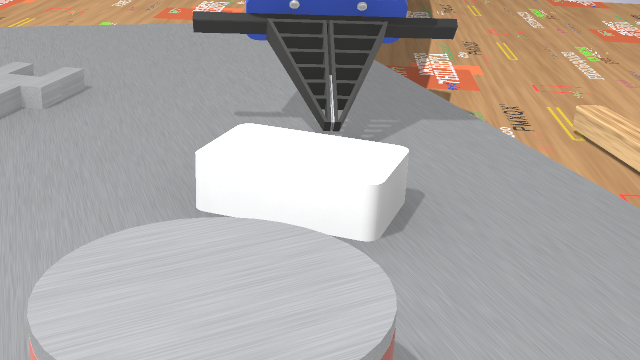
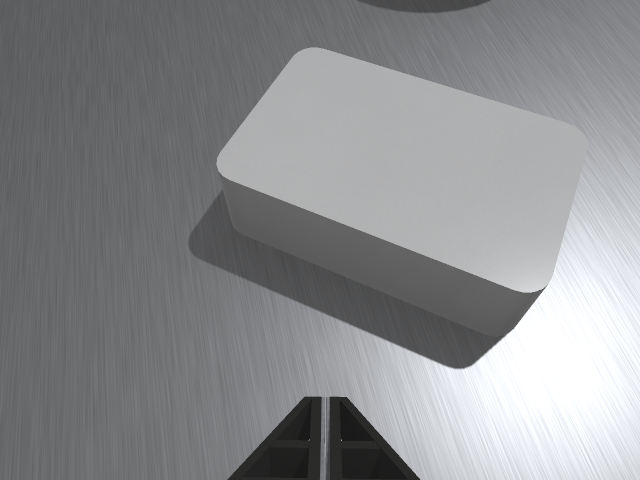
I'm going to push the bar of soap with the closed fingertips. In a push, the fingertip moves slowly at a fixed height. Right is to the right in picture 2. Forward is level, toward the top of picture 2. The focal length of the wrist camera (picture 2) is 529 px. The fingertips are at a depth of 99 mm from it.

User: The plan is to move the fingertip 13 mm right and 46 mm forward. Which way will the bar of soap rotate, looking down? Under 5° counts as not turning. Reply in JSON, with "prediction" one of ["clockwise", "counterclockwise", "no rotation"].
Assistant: {"prediction": "no rotation"}
